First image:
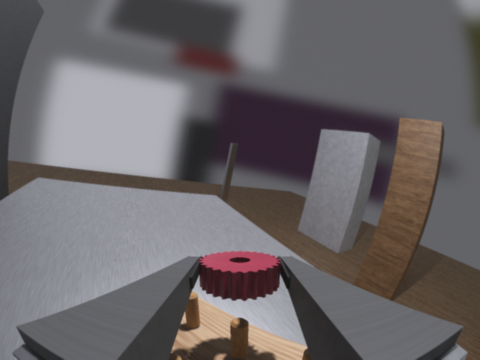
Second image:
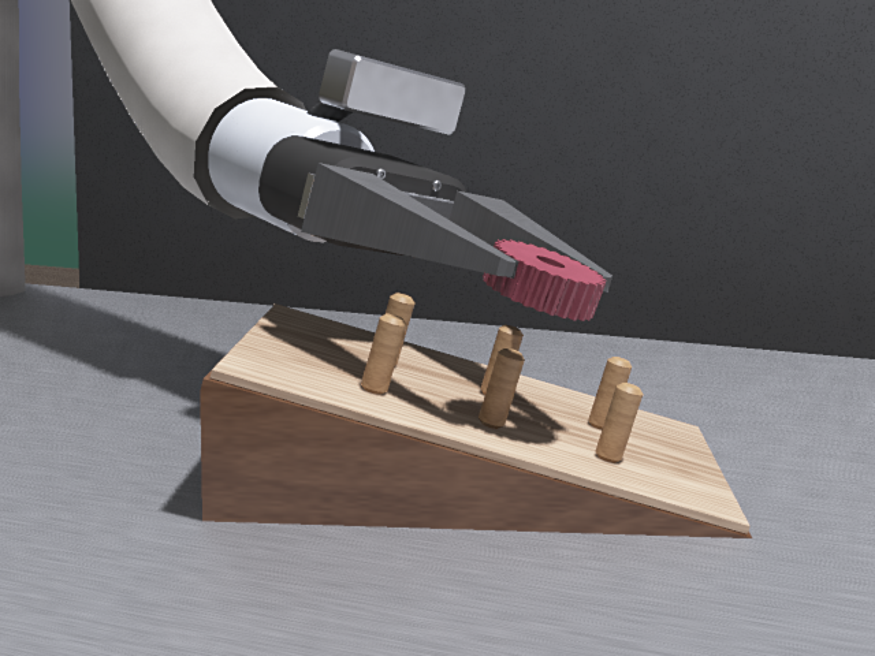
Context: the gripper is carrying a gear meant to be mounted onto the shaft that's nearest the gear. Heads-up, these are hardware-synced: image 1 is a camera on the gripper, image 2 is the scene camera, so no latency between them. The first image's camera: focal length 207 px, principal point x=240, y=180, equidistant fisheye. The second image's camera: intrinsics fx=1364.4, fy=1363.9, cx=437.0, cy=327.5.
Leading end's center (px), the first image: x=239, y=283
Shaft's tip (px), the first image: x=239, y=320
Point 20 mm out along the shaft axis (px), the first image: x=239, y=295
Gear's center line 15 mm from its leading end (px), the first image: x=239, y=261
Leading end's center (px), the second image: x=537, y=296
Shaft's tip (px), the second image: x=512, y=351
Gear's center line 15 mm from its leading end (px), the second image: x=550, y=263
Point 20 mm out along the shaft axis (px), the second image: x=526, y=306
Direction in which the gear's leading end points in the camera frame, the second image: [-0.32, 0.91, 0.26]
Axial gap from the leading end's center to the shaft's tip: 25.9 mm
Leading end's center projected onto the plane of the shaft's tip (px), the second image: x=519, y=355
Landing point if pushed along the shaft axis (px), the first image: x=239, y=316
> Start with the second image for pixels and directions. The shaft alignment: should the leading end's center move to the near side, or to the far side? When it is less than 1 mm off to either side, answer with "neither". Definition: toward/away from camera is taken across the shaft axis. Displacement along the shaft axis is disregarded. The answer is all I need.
Far side
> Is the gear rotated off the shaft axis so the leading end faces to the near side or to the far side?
Far side
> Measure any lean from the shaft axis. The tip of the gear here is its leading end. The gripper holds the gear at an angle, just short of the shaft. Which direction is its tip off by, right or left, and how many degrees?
Left, 3 degrees
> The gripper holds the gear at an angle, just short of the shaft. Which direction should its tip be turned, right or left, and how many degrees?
Right, 3 degrees
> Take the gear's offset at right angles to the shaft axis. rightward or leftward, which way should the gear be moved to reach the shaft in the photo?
leftward
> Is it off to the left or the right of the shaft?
right
